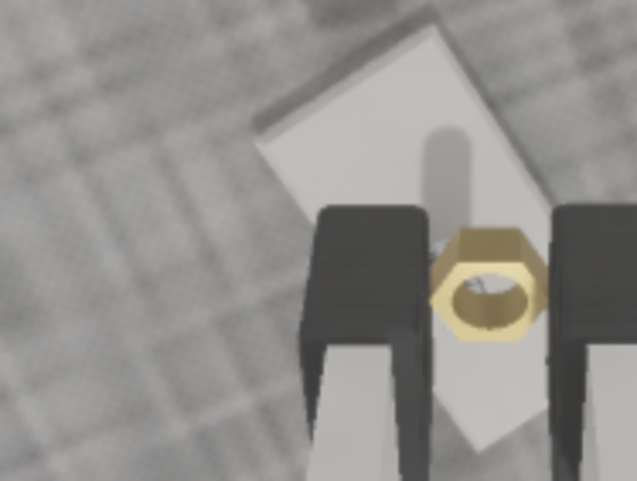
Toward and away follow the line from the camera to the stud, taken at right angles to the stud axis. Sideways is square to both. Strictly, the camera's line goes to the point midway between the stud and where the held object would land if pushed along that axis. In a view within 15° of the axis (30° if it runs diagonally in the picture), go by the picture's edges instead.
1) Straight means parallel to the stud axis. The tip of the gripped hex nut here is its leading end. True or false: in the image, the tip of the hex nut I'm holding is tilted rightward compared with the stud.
True

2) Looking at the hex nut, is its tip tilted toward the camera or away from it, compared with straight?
toward

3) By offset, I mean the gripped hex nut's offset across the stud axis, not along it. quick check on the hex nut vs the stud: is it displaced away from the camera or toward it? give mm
toward the camera, 9.4 mm

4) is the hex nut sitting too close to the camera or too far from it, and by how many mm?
too close to the camera, 9.4 mm

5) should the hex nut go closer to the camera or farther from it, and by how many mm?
farther from the camera, 9.4 mm

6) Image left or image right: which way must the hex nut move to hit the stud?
Image left
